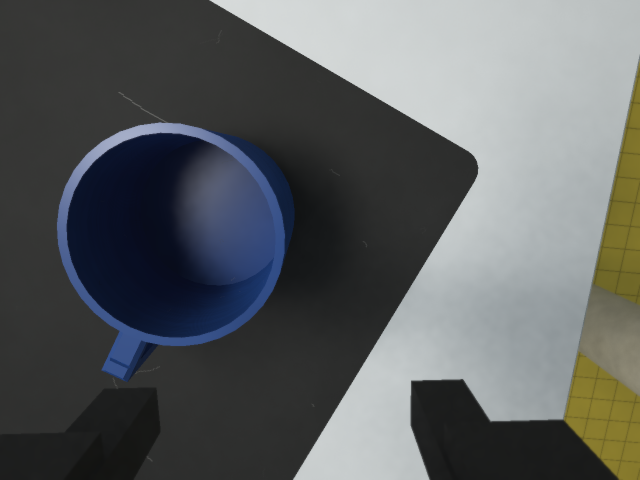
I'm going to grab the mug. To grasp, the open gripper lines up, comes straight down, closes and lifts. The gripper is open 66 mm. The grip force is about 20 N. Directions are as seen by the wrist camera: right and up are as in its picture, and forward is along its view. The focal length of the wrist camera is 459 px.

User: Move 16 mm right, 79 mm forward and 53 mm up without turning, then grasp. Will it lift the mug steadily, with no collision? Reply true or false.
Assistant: true

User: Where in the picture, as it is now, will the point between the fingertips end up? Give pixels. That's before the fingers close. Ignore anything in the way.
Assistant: [335, 218]

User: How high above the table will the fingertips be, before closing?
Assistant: 48 mm

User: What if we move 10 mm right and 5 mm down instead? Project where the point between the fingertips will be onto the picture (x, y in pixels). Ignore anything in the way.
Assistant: [323, 424]

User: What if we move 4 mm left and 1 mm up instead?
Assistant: [269, 399]
